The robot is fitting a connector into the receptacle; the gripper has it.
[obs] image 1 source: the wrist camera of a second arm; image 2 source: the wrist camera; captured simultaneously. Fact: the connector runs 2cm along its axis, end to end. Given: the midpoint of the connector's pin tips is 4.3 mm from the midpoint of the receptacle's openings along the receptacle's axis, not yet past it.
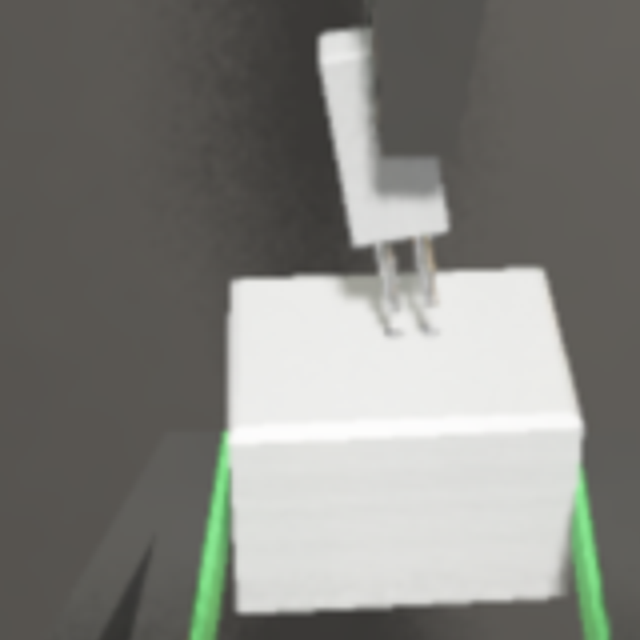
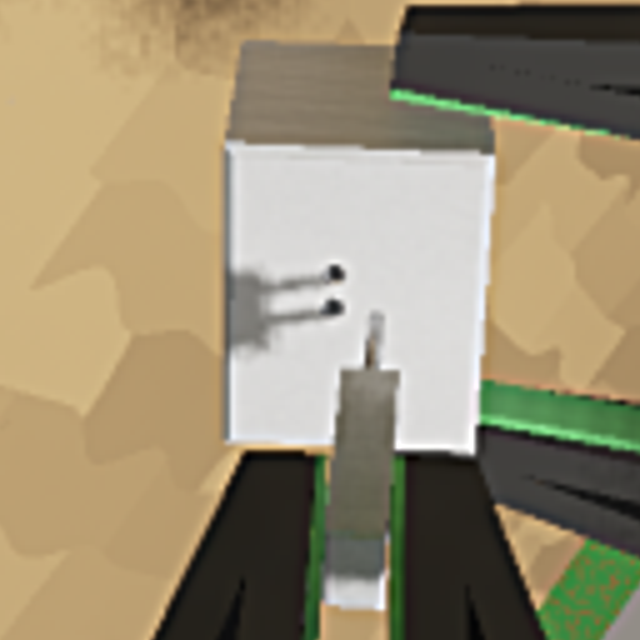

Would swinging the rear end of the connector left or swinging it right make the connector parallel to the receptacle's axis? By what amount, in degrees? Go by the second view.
Right, 2°
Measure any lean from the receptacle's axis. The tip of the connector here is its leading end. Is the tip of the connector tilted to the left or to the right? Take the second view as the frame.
The tip is tilted to the right.
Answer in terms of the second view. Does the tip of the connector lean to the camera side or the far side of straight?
It leans to the camera side, by 8°.
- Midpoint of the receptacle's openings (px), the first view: x=412, y=331
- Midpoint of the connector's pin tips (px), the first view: x=413, y=307
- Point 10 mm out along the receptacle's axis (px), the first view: x=414, y=212
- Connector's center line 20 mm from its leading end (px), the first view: x=369, y=44
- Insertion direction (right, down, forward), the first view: [-0.01, 0.86, 0.51]
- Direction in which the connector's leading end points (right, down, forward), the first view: [0.14, 0.86, 0.49]
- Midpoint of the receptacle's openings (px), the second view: x=332, y=291
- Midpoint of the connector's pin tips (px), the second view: x=375, y=331
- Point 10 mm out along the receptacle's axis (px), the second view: x=326, y=378
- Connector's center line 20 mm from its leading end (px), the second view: x=354, y=568
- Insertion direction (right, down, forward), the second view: [0.03, -0.44, 0.90]
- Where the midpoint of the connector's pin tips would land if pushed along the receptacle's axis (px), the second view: x=376, y=296
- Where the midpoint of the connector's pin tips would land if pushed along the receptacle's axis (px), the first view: x=412, y=357
